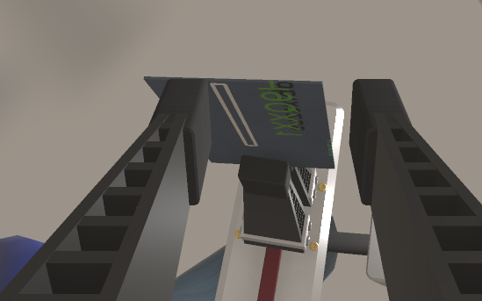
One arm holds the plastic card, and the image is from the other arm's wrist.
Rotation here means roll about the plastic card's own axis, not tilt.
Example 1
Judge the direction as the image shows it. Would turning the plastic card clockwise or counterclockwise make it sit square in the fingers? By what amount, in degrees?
clockwise, 4 deg
